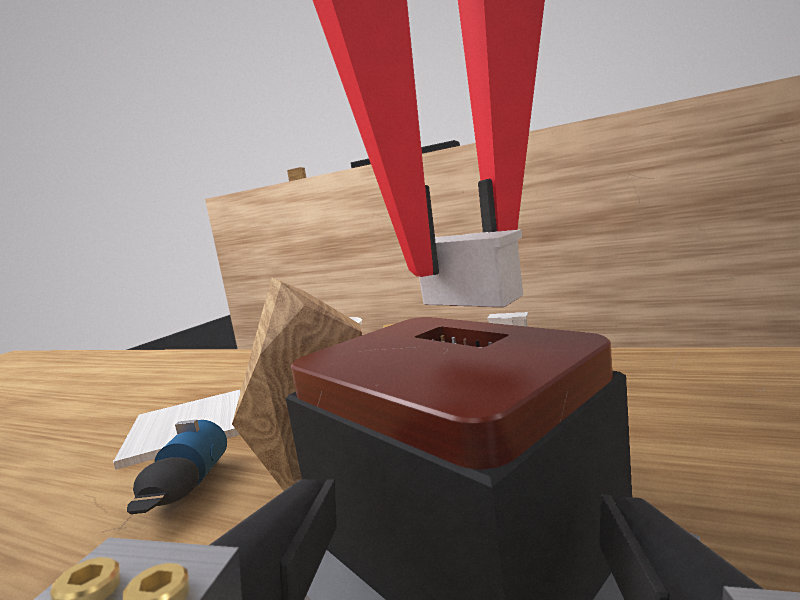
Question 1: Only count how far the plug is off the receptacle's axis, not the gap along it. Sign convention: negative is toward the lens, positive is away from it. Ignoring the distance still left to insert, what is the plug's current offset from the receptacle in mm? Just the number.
-4.0
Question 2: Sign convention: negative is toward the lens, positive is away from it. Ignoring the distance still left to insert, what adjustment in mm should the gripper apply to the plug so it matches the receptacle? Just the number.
4.0
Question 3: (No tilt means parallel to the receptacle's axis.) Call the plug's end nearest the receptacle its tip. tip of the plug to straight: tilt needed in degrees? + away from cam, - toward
-3°
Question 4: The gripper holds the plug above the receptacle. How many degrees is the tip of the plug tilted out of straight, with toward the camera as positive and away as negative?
-3°
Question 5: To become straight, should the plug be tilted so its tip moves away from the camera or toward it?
It should be tilted so its tip moves toward the camera.
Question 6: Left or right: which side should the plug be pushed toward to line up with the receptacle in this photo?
left
